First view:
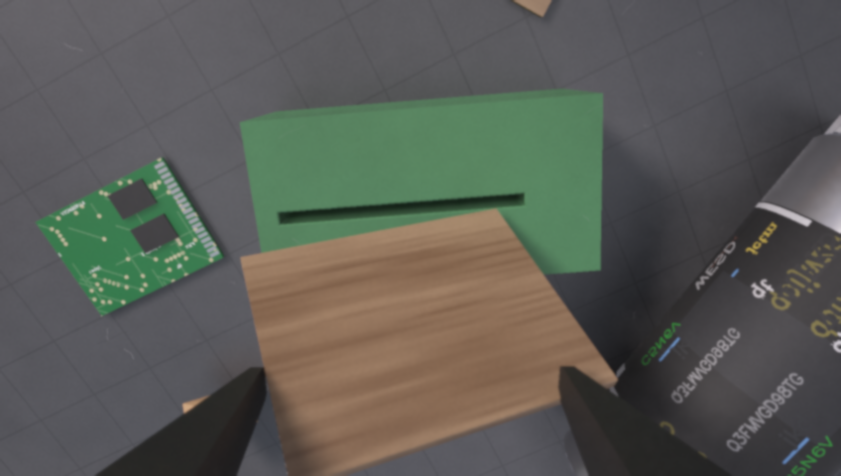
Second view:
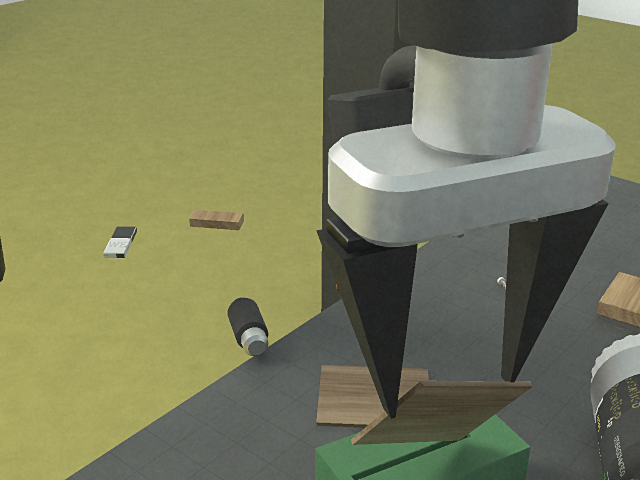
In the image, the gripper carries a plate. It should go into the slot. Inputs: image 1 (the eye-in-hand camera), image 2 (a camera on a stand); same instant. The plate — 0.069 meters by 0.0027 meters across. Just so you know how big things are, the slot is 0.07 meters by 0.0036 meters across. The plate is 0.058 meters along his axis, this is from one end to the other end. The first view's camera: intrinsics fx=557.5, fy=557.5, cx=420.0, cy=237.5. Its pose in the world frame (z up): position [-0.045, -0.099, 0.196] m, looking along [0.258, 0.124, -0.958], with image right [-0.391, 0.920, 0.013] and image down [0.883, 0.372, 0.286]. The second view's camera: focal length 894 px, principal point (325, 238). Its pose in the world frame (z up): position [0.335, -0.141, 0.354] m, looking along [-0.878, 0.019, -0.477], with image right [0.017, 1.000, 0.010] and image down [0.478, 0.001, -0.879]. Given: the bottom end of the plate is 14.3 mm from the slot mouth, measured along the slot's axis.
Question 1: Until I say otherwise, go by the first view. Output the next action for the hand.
Tilt the plate's rear end 20.5° to the left and 26.9° toward the top of the picture, pivoting on its leading end. Roll it 4.6° anticlockwise, as seen from its rear end. Shift the plate 6 mm to the right and 3 mm toward the top of the picture. Then push it straight in.
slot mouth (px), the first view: (401, 209)
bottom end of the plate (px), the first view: (377, 234)
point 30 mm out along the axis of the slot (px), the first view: (399, 240)
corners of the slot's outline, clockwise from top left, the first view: (277, 212), (524, 193), (525, 206), (279, 225)
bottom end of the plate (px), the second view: (407, 440)
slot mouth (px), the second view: (413, 455)
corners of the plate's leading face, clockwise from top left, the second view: (351, 439), (457, 435), (458, 440), (352, 445)
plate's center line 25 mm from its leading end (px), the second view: (437, 416)
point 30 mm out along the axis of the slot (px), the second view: (416, 408)
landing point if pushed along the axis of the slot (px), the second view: (405, 462)
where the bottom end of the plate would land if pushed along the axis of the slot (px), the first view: (380, 220)
